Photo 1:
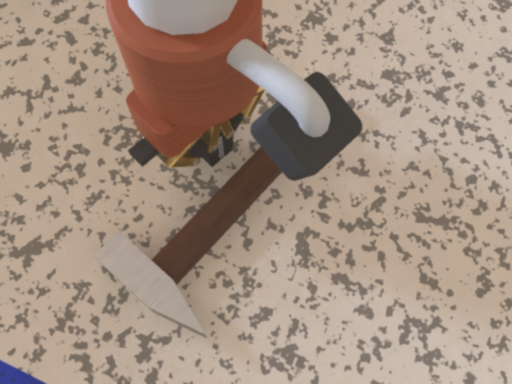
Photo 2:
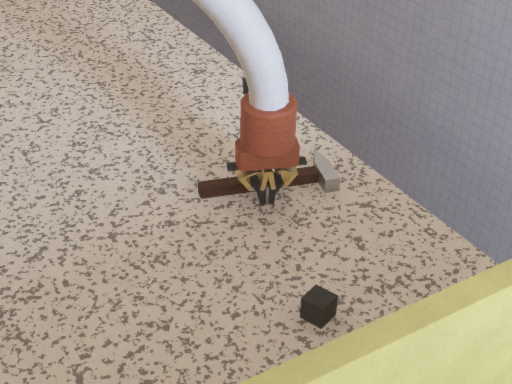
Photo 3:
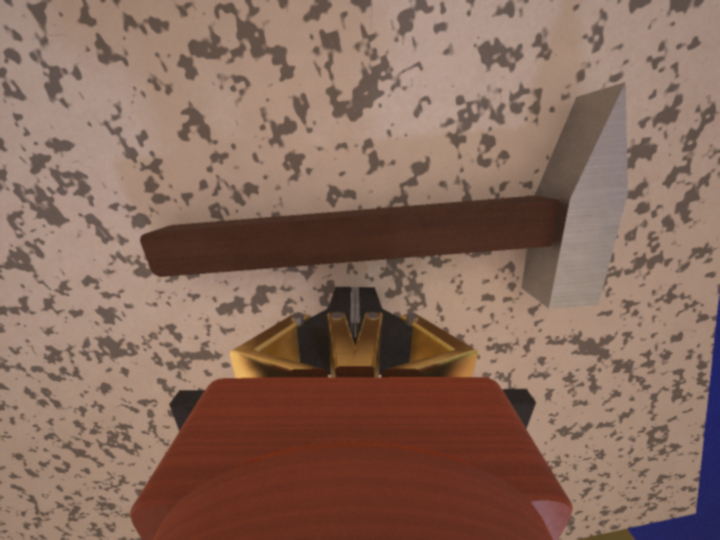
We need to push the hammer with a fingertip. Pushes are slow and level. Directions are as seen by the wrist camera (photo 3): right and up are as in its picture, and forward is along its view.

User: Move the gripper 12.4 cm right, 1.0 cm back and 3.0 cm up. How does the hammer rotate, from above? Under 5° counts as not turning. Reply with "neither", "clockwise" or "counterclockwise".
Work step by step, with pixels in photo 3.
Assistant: The push goes from (355, 307) to (616, 246).
In photo 3, it goes mostly right.
The center of mass is at (544, 227). Projected to the push's height, it's at (535, 224).
The push's line passes below the center of mass.
Pushing right, below the center of mass, turns it counterclockwise.
Answer: counterclockwise

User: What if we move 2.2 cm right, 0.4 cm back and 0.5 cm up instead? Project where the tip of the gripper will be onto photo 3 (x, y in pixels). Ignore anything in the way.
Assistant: (400, 297)

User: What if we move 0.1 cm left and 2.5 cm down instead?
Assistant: (353, 357)
